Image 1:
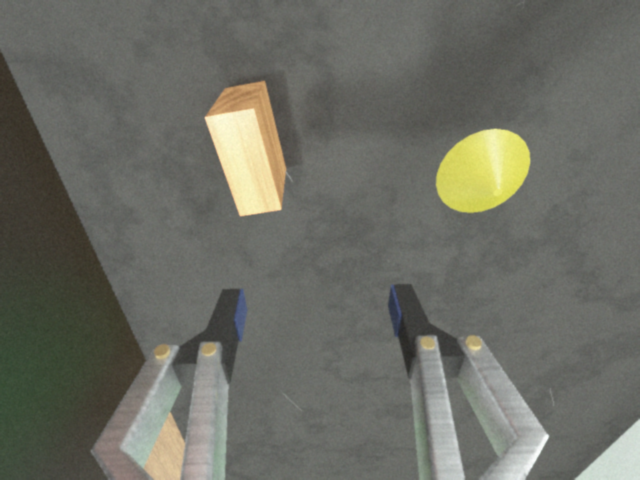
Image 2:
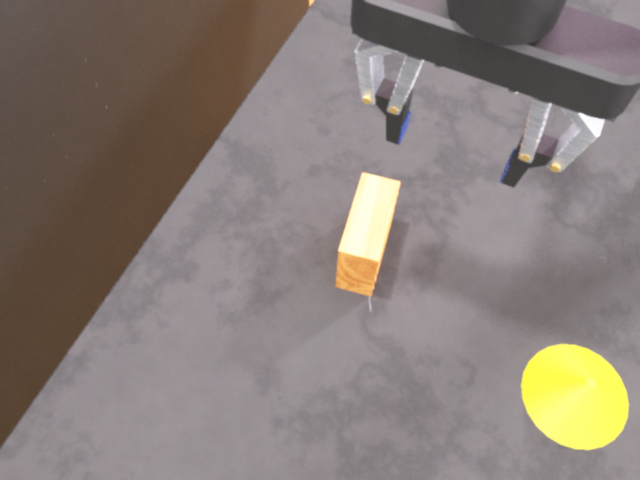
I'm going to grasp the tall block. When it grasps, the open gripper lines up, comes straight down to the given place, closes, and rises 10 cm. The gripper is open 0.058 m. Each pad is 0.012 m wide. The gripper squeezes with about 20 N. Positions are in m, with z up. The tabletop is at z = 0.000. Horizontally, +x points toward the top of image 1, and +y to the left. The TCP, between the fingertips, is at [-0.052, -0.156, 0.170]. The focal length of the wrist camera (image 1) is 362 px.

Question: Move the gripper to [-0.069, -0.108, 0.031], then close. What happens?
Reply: It's held firmly, and lifts cleanly.

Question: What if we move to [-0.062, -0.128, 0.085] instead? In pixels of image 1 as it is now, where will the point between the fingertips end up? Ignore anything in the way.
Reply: [267, 208]

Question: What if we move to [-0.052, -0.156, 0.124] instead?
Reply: [315, 231]

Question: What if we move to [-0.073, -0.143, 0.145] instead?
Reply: [289, 291]

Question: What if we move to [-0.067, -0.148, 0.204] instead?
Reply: [296, 398]

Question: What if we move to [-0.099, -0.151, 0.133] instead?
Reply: [306, 308]

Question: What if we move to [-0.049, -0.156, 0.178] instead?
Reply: [317, 306]

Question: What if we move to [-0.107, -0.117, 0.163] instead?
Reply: [239, 365]

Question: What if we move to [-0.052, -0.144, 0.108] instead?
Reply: [291, 214]
